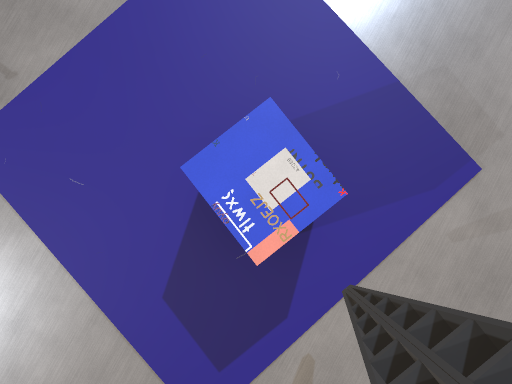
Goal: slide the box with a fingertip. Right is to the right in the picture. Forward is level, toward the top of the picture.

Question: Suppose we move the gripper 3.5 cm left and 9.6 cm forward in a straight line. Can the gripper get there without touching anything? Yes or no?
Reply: No
